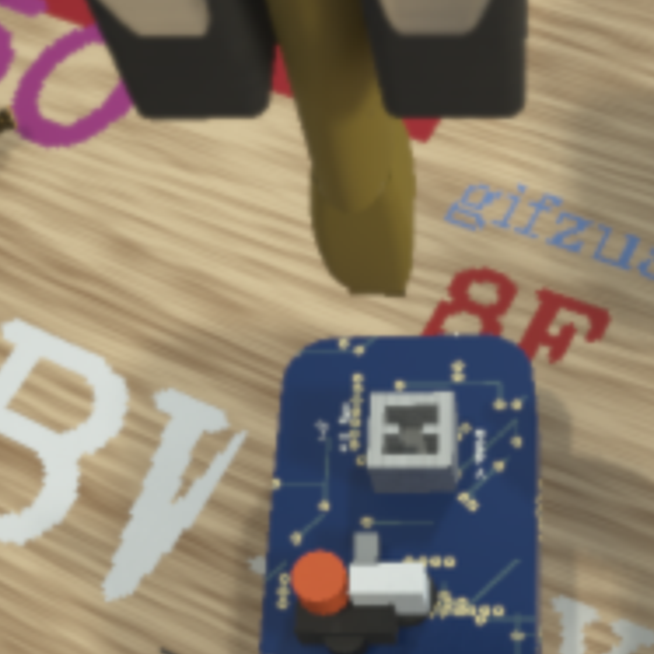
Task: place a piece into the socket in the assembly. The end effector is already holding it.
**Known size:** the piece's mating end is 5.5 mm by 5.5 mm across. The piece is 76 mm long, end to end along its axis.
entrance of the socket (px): (410, 429)
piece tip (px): (379, 269)
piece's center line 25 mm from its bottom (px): (360, 179)
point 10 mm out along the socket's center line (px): (400, 384)
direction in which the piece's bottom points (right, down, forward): [-0.06, 0.38, 0.92]
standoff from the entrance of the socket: 28 mm
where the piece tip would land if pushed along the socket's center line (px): (411, 410)
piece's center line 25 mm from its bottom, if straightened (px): (342, 104)
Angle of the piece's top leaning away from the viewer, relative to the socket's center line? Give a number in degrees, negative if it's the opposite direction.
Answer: -17
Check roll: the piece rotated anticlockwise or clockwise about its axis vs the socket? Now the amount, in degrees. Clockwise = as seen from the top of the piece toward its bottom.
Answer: clockwise, 1°
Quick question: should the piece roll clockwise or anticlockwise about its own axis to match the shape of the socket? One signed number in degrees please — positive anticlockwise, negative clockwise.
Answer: 1
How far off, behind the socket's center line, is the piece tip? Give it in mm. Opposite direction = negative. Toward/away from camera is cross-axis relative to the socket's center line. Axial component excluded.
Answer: 2
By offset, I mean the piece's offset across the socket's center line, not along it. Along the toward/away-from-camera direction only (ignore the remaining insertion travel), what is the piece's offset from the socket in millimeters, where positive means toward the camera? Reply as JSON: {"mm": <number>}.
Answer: {"mm": -2}
